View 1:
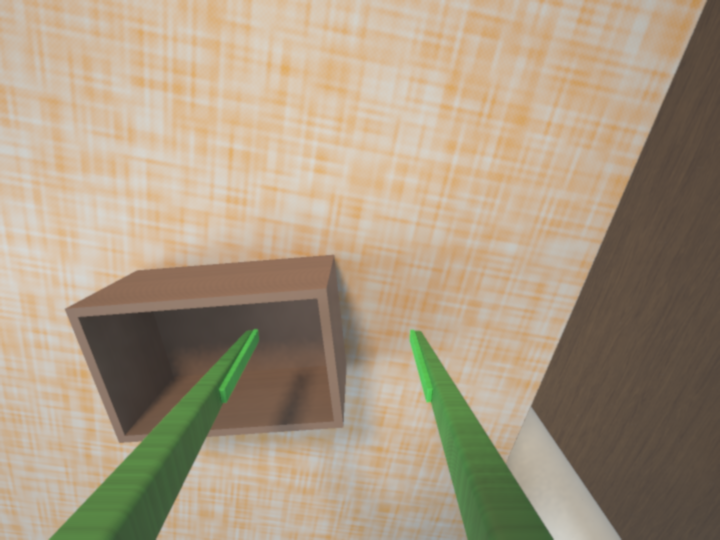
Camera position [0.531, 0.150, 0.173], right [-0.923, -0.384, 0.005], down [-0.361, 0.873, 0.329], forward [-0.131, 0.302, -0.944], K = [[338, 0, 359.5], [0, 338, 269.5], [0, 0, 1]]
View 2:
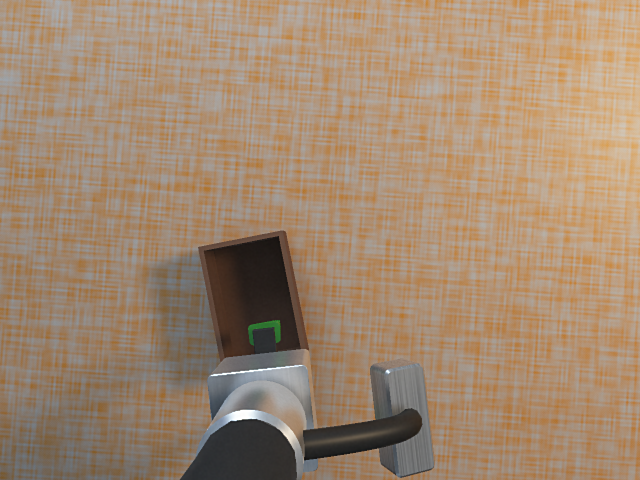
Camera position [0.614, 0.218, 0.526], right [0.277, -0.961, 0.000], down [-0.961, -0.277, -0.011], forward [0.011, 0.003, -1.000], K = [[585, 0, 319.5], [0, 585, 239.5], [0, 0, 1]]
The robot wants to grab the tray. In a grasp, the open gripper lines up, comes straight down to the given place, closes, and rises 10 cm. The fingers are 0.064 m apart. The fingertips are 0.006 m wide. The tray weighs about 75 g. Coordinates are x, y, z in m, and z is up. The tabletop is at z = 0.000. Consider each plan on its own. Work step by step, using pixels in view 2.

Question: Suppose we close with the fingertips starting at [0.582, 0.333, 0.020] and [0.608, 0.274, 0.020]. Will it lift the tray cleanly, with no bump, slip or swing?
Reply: Open fingertips: [181, 244] and [255, 235]
Their height above the table: 0.020 m
Way in: a finger hits the tray at [253, 237].
Answer: No

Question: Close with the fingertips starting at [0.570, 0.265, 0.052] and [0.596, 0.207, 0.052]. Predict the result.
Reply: Open fingertips: [248, 282] and [327, 272]
Their height above the table: 0.052 m
Way in: clear.
Between the pads: nothing. They close 0.004 m short of it.
Answer: The fingers miss it, and close on air.

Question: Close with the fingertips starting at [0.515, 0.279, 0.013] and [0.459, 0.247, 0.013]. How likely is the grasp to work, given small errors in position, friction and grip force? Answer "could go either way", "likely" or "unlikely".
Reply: Open fingertips: [221, 336] and [238, 407]
Their height above the table: 0.013 m
Way in: a finger hits the tray at [217, 340].
Answer: unlikely

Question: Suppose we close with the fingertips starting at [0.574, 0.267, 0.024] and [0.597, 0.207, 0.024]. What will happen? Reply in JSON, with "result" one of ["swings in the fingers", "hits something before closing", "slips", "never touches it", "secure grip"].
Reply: Open fingertips: [252, 276] and [326, 269]
Their height above the table: 0.024 m
Way in: clear.
The fingers overlap it by 0.024 m from their tips.
Width at the pads: 0.004 m
Once gripped, the pads press on it head-on.
Weight: about 75 g
Center of mass: [256, 299], 0.037 m horizontally from the middle of where it's gripped
The pads can hold that.
Answer: {"result": "secure grip"}

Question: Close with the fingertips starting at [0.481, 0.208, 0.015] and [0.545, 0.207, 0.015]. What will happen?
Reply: Open fingertips: [288, 396] and [309, 326]
Their height above the table: 0.015 m
Way in: clear.
The fingers overlap it by 0.032 m from their tips.
They only catch its edge, so the first finger pushes it aside.
Answer: A finger catches its edge, and pushes it aside.

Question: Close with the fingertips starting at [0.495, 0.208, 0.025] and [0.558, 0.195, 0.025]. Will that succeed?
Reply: Open fingertips: [292, 383] and [327, 317]
Their height above the table: 0.025 m
Way in: clear.
The fingers overlap it by 0.022 m from their tips.
They meet a corner or a slope.
That's too steep for friction to hold.
Answer: No.
